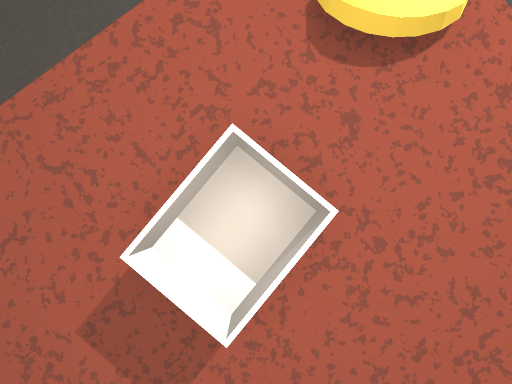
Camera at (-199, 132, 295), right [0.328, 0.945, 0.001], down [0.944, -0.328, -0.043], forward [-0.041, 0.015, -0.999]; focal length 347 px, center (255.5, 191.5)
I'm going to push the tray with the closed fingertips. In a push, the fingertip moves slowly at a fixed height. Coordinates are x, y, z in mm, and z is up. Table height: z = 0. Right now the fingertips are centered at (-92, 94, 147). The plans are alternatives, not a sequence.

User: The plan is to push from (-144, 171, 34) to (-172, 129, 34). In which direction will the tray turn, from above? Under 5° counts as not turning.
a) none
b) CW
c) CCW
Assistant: a

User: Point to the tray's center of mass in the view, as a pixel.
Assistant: (232, 230)

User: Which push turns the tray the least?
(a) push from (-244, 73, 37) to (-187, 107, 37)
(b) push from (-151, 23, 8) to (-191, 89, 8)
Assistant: (a)
